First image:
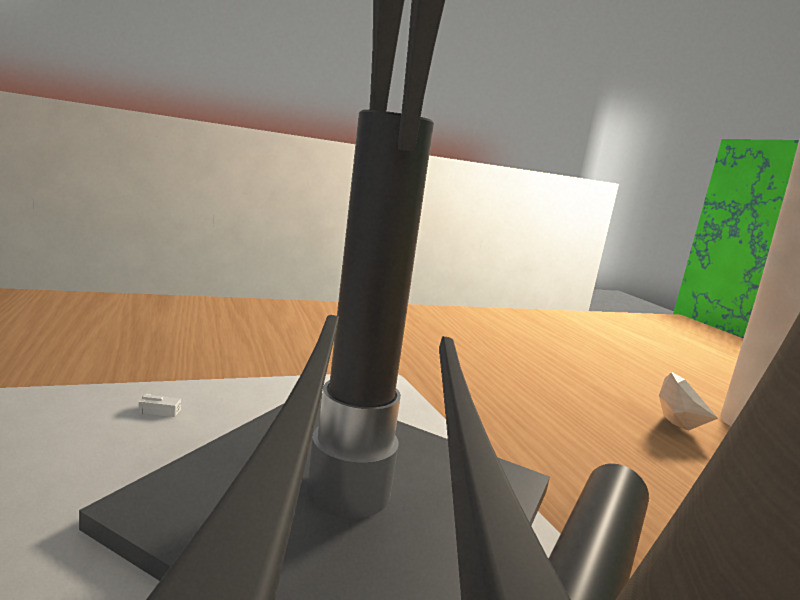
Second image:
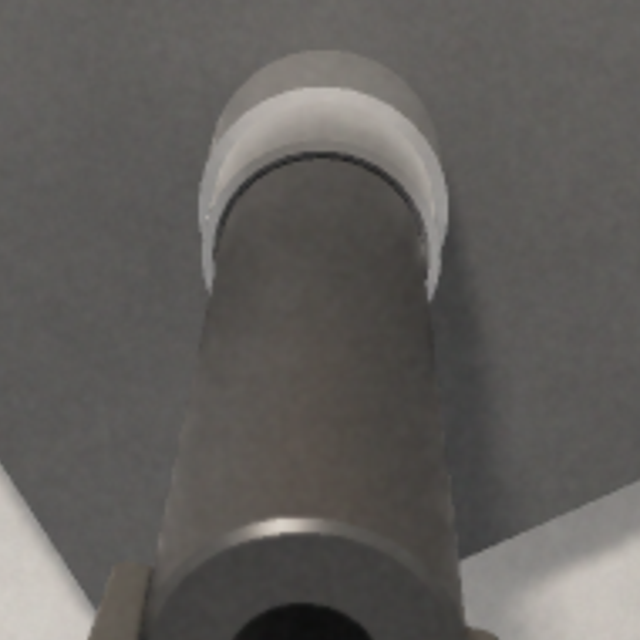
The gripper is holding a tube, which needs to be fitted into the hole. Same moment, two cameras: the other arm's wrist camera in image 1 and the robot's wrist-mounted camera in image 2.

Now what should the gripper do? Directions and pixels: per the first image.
It's lined up and straight, so push it straight in.

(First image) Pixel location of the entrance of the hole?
[362, 391]

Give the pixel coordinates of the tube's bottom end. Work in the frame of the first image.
[362, 390]

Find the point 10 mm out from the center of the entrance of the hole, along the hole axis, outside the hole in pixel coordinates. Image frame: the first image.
[365, 367]

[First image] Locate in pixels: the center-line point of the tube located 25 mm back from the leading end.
[369, 331]

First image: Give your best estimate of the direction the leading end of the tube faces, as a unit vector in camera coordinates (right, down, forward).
[-0.13, 0.96, 0.25]

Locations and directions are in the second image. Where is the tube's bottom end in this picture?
[321, 258]

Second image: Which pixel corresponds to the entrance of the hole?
[321, 257]

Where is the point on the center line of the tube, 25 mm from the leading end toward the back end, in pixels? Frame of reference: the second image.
[318, 324]

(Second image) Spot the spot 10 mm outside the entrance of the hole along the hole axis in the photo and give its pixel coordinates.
[320, 282]

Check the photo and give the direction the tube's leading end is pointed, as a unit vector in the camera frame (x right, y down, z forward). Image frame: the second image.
[0.01, -0.43, 0.90]

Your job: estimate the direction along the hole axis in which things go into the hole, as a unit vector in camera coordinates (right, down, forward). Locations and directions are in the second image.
[0.01, -0.43, 0.90]

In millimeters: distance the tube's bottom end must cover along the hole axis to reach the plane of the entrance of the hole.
0 mm

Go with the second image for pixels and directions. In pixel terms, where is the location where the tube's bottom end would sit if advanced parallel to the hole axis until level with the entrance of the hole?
[321, 257]

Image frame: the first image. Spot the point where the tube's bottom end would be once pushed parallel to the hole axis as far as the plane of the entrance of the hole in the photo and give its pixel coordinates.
[362, 391]
